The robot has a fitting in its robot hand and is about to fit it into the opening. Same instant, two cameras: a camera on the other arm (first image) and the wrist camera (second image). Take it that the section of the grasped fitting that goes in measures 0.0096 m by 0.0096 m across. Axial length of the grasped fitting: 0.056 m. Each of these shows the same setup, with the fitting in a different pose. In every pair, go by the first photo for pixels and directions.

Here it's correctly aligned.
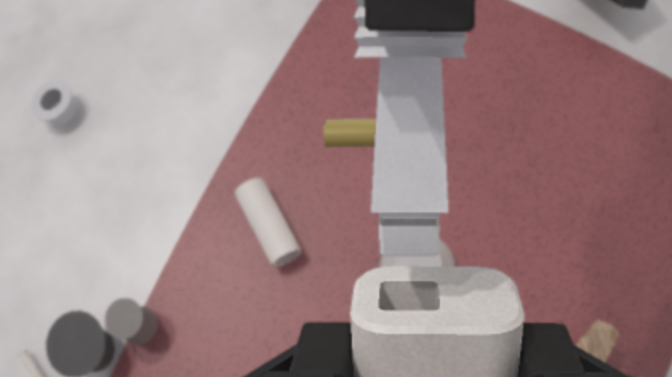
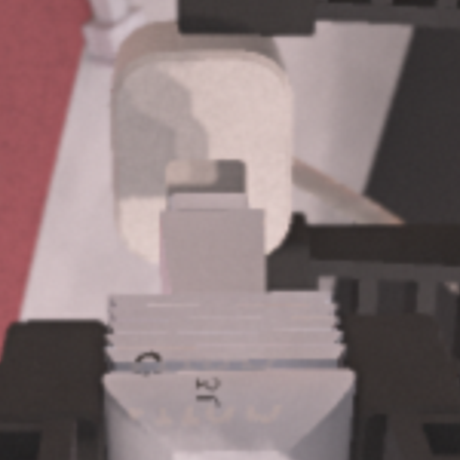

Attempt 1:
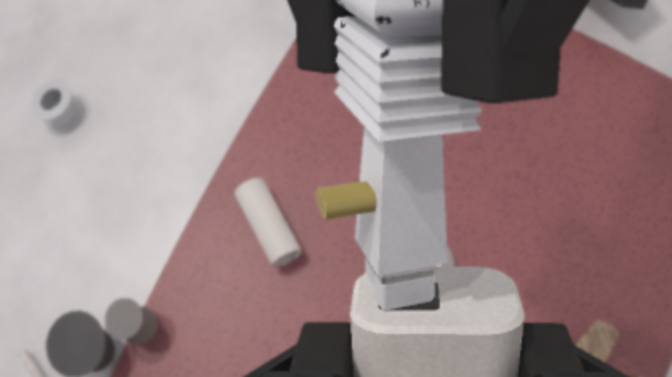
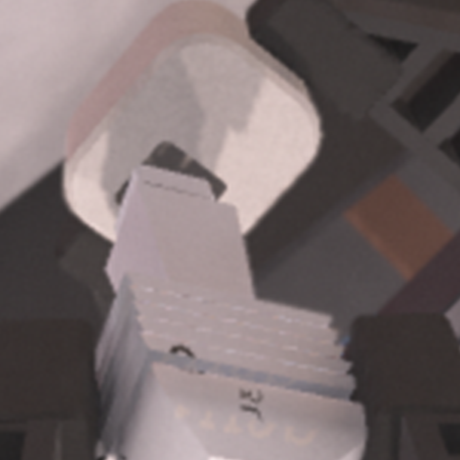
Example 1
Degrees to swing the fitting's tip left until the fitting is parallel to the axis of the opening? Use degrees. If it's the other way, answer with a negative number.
-1.1
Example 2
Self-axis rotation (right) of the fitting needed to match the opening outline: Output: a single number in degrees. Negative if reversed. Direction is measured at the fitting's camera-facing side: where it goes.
-20.8
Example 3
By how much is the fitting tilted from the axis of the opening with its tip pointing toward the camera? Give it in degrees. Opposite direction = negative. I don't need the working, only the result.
-6.3
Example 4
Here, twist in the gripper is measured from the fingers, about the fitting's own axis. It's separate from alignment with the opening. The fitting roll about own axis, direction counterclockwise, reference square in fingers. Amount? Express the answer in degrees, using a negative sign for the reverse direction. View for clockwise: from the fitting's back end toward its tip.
-19.7
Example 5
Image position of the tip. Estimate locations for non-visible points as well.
(399, 291)
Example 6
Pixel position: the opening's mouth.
(409, 295)

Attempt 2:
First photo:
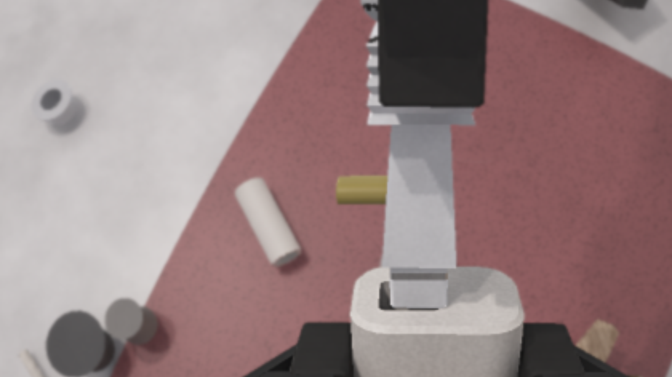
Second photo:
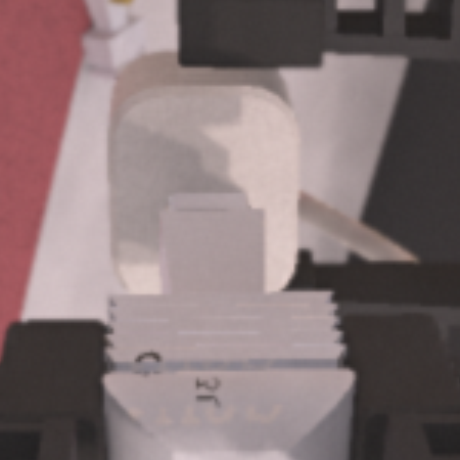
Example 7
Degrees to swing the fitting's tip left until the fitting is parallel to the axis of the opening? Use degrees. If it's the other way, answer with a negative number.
0.0
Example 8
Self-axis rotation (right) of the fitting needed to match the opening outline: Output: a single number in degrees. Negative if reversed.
0.0
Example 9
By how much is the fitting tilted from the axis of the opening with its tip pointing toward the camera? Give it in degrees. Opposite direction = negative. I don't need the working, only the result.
0.0
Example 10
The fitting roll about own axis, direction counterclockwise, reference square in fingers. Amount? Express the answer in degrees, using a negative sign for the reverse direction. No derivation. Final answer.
0.0
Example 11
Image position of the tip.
(418, 294)
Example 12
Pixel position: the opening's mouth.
(409, 295)

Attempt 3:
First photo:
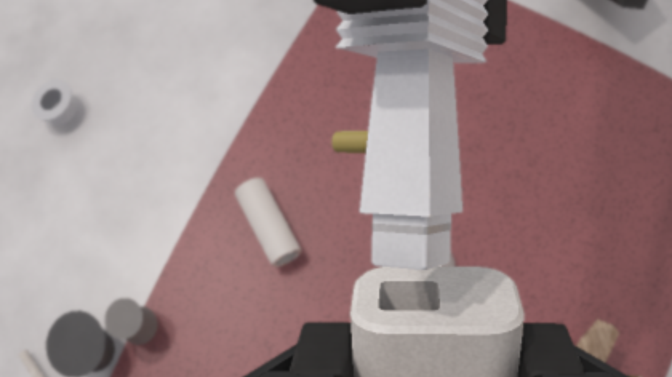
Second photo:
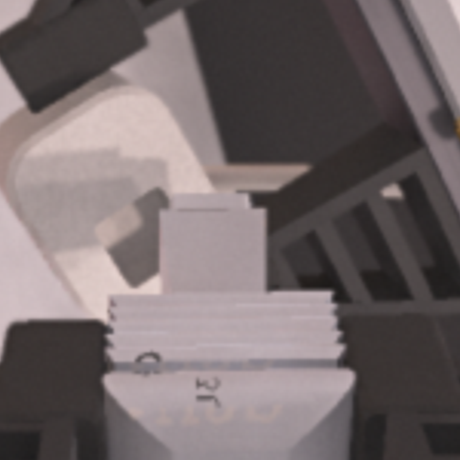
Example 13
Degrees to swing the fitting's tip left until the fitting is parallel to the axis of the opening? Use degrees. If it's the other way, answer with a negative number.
-0.8
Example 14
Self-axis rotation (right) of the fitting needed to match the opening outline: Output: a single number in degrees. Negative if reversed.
+27.5
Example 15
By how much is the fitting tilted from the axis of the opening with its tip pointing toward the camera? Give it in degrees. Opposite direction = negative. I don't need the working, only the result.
+17.8
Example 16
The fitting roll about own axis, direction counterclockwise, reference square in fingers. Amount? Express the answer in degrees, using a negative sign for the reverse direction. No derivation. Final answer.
0.0
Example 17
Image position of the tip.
(411, 264)
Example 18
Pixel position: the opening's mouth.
(409, 295)

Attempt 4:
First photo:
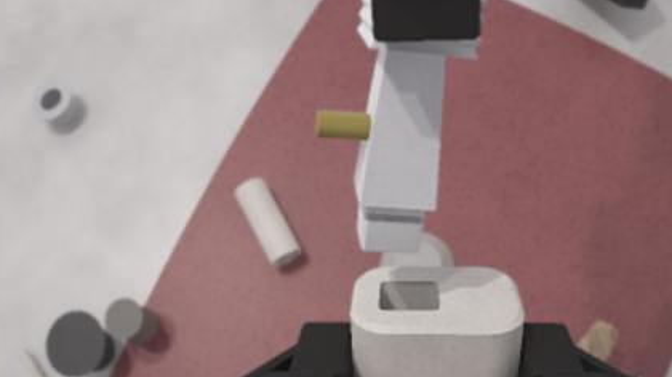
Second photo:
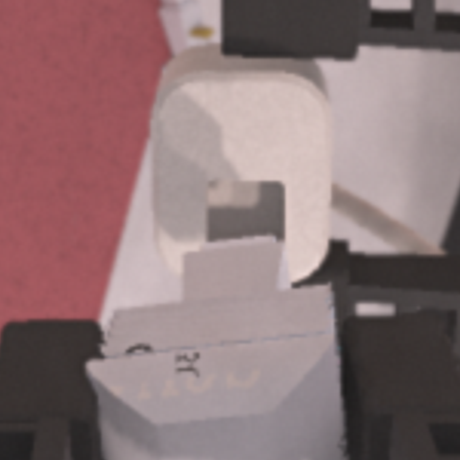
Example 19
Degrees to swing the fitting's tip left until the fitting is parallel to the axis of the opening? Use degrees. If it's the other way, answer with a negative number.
-6.9
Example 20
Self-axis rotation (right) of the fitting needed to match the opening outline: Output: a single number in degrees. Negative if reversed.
-8.3
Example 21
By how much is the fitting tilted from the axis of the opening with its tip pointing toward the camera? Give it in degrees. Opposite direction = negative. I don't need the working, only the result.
+1.1
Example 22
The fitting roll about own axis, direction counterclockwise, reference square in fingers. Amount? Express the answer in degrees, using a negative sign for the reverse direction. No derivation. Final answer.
+7.6
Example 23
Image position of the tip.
(387, 240)
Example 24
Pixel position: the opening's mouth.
(409, 295)
